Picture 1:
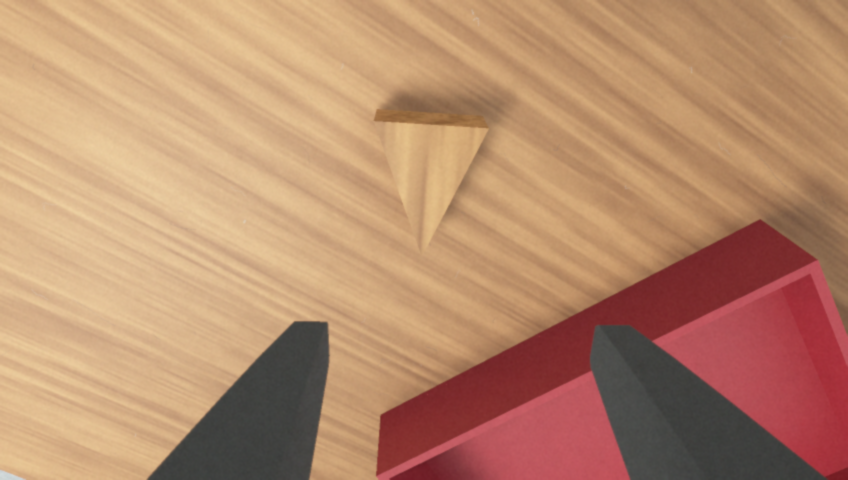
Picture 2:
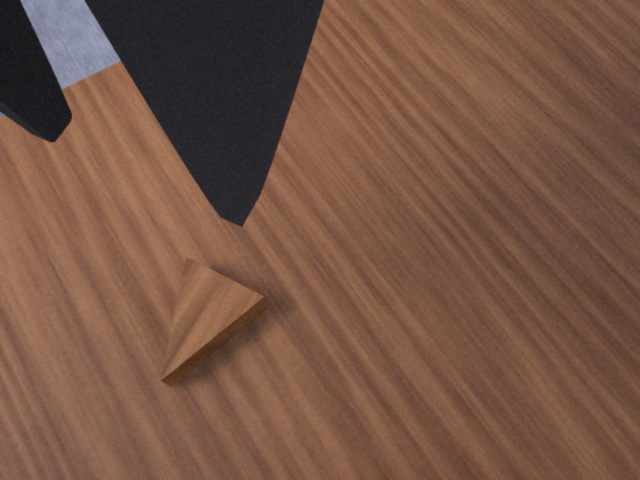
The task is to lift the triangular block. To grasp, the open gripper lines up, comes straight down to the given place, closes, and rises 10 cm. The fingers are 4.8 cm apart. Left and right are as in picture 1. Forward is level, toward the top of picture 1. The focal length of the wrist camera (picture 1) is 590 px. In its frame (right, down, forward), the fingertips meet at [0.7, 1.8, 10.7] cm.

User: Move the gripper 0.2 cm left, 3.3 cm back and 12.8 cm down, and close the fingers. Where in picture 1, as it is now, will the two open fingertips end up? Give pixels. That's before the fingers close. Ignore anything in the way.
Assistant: [370, 227] and [489, 229]

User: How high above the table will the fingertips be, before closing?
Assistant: 1.1 cm

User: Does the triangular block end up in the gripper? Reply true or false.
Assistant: true
